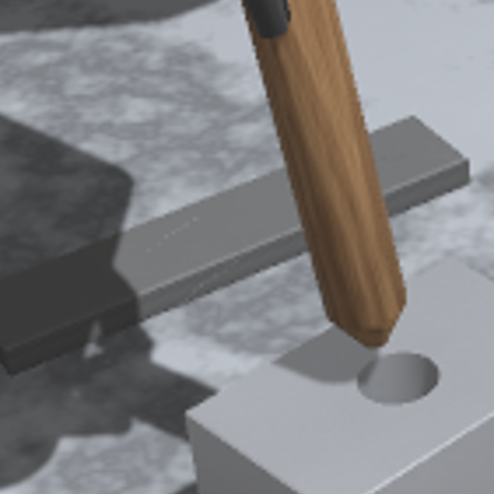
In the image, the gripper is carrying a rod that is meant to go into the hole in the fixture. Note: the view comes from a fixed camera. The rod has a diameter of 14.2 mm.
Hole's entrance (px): (398, 378)
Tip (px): (375, 341)
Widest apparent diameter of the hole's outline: 84 px
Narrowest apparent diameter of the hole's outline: 51 px
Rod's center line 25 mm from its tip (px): (346, 225)
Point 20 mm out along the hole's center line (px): (387, 285)
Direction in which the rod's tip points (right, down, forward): [0.12, 0.81, 0.58]
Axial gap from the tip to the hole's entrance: 8 mm
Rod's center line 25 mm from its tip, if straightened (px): (361, 222)
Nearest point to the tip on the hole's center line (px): (393, 341)
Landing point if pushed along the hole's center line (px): (380, 378)

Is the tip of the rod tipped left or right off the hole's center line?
Right

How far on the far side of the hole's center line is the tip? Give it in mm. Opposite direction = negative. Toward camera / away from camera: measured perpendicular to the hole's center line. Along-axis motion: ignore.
1

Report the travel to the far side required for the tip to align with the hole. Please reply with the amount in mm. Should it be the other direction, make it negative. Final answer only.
-1

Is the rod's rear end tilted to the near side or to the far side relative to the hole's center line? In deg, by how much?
1 degree to the near side
